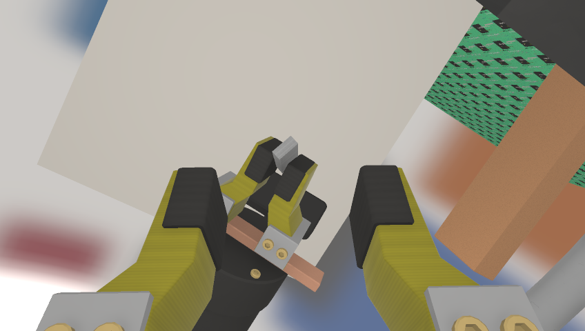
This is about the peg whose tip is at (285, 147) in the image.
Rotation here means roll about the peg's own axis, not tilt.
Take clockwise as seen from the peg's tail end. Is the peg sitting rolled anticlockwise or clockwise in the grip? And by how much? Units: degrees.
Anticlockwise, 16°
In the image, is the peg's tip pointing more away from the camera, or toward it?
Toward
